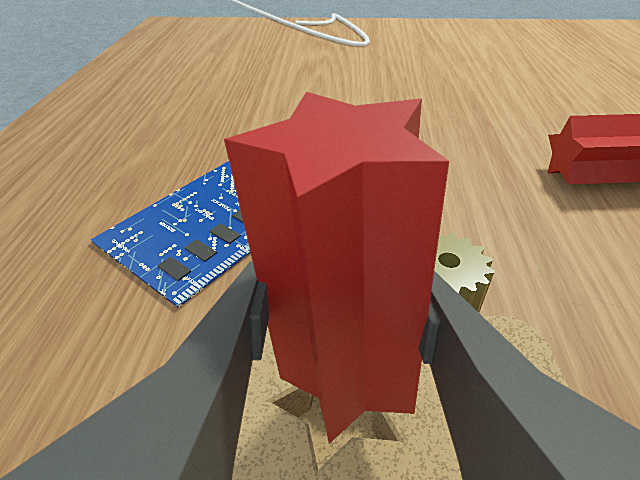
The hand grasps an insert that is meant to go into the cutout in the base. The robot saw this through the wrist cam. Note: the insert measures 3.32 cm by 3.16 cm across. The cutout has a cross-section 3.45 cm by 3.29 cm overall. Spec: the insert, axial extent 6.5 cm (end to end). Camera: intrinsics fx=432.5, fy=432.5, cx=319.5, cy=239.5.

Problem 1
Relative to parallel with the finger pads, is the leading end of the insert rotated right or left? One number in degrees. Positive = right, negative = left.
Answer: 6
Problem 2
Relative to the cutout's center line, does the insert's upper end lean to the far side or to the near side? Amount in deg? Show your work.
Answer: If it were straight, the insert would be seen about 31° from end-on
It's seen about 32° from end-on
Its upper end leans 32 - 31 = 1° to the far side, so its leading end points to the near side
Answer: 1° to the far side
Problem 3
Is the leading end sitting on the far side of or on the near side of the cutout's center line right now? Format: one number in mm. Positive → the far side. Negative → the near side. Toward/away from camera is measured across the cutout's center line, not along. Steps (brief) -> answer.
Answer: Leading end at (350, 376), cutout at (338, 400)
Gap along the axis ≈ 13.8 mm
Pushed straight in, it lands at (348, 403)
Its miss has a component of 2.7 px to the near side
Scale that way ≈ 3.5 px/mm
Offset = 2.7 / 3.5 = 0.8 mm
Answer: -0.8
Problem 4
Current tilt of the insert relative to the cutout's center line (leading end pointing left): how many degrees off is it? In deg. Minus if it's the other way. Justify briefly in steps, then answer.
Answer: Leading end at (350, 376)
50 mm back along its center line: (342, 214)
If it were straight, that would be at (360, 218)
The difference has a component of 17.8 px left
At about 5.85 px/mm, that's 17.8 / 5.85 = 3.0 mm
Its upper end leans asin(3.0 / 50) = 3° that way, so its leading end points right
Answer: -3
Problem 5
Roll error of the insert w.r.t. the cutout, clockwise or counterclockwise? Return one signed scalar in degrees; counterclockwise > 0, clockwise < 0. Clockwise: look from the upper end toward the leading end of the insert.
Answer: -1
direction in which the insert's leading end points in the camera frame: [0.07, 0.76, 0.64]
